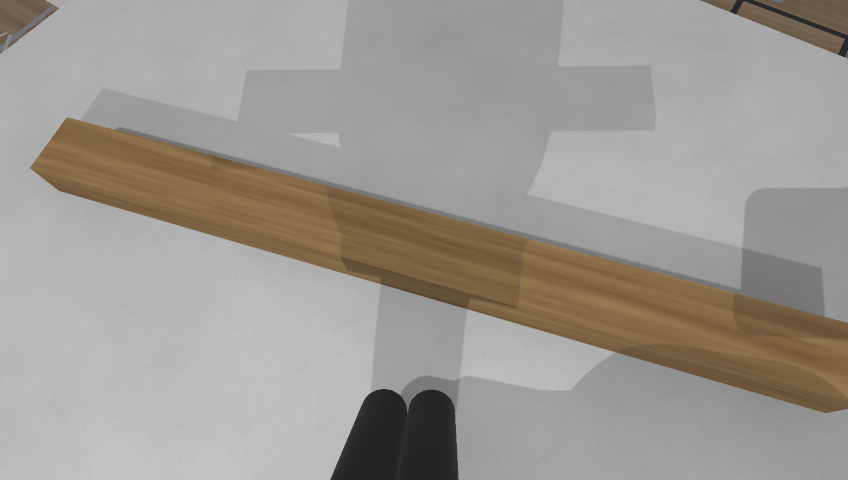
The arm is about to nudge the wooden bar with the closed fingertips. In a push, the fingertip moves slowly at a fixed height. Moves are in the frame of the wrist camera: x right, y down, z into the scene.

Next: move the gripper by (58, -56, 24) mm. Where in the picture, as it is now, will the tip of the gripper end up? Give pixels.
(587, 228)

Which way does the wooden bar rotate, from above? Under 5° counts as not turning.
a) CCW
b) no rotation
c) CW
a

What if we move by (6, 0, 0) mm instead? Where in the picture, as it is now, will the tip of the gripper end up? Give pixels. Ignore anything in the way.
(429, 426)

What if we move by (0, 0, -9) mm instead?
(407, 438)
